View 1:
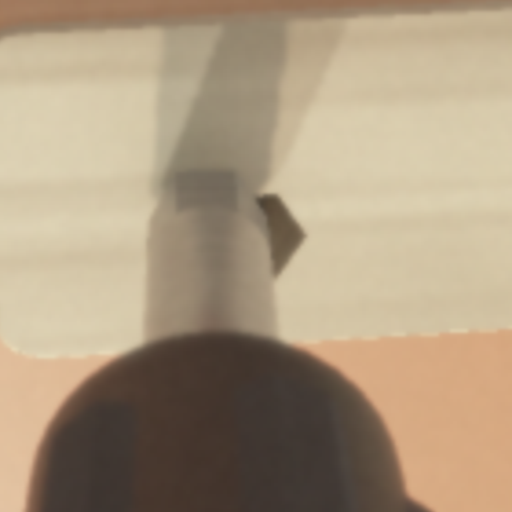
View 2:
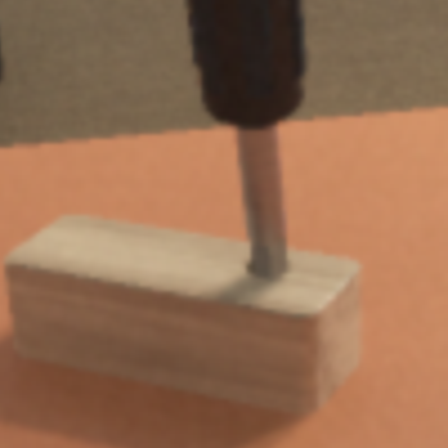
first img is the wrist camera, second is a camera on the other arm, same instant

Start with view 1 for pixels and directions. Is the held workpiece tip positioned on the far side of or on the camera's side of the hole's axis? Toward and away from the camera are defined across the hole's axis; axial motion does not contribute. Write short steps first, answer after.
View 1: tip at (207, 216), hole at (247, 239)
View 2: tip at (270, 269), hole at (263, 265)
Let g be the gap along the axis, d the offset away from view 1's camera, and s the offset to the right in view 1
s ≈ -2.8 mm
In view 1 it looks -2.2 mm out along the axis: 0.58 g + 0.82 d + 0.01 s = -2.2
In view 2 it looks -0.8 mm out along the axis: 0.91 g + 0.4 d + 0.14 s = -0.8
Solving: g = 1.0 mm, d = -3.4 mm
So: camera's side
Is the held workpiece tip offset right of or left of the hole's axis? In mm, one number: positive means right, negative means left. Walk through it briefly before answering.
Tip at (207, 216), hole at (247, 239)
Gap along the axis ≈ 1.1 mm
Pushed straight in, it lands at (206, 208)
Its miss has a component of 35.9 px left
Scale that way ≈ 13.01 px/mm
Offset = 35.9 / 13.01 = 2.8 mm
So: -2.8
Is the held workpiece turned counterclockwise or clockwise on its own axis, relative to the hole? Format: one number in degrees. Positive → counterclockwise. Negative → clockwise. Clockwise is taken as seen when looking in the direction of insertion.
0
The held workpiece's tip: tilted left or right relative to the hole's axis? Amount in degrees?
right, 2°
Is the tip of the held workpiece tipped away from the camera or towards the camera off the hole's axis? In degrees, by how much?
away, 14°
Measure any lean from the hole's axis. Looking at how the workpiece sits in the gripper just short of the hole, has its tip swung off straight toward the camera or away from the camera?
Its tip has swung 14° away from the camera.
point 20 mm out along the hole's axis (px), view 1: (277, 404)
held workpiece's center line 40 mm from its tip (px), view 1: (215, 463)
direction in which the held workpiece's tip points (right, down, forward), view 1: [-0.02, -0.38, 0.92]
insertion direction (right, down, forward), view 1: [-0.09, -0.59, 0.80]
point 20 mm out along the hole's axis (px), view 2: (259, 182)
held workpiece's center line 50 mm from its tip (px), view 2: (251, 74)
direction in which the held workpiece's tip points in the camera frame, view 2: [0.07, 0.73, 0.68]
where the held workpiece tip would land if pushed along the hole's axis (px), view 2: (270, 273)
